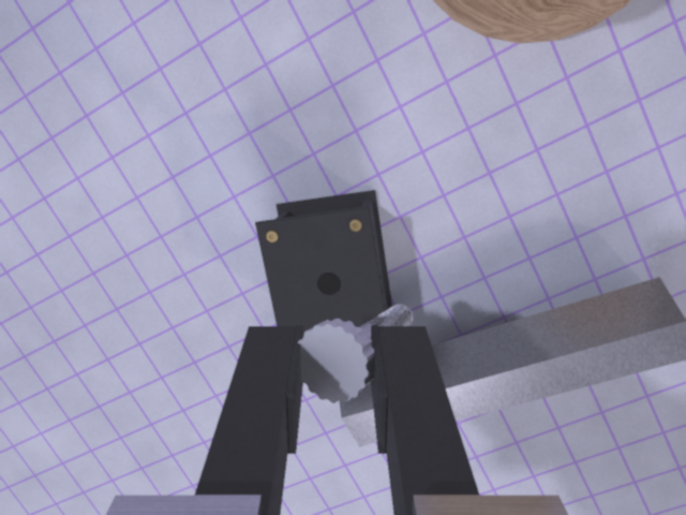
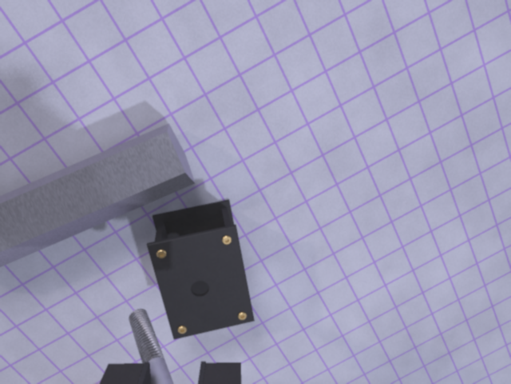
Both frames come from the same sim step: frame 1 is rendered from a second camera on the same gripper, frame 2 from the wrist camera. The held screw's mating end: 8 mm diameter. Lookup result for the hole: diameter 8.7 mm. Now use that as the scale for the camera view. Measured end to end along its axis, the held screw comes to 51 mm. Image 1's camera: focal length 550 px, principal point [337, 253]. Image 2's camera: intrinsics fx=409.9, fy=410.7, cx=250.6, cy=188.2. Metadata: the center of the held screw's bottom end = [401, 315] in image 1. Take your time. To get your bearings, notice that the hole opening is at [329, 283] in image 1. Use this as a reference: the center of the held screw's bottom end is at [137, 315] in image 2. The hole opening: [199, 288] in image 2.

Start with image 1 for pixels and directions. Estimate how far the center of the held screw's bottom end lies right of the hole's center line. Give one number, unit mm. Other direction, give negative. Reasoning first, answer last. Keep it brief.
Leading end at [401, 315], hole at [329, 283]
Gap along the axis ≈ 19.9 mm
Pushed straight in, it lands at [402, 293]
Its miss has a component of 73.9 px right
Scale that way ≈ 2.83 px/mm
Offset = 73.9 / 2.83 = 26.1 mm
Answer: +26.1
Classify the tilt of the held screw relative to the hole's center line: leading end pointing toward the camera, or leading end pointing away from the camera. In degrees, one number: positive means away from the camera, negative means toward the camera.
+5
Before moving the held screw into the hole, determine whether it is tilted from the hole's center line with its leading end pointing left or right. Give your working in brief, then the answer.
Leading end at [401, 315]
50 mm back along its center line: [332, 362]
If it were straight, that would be at [398, 401]
The difference has a component of 72.6 px left
At about 4.29 px/mm, that's 72.6 / 4.29 = 16.9 mm
Its rear end leans asin(16.9 / 50) = 20° that way, so its leading end points right
Answer: right
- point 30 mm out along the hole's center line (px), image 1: [315, 317]
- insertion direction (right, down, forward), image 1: [0.13, -0.29, 0.95]
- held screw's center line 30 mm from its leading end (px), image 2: [157, 372]
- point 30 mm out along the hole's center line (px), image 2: [202, 330]
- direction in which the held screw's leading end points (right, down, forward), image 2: [-0.45, -0.44, 0.78]
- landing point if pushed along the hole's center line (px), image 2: [142, 288]
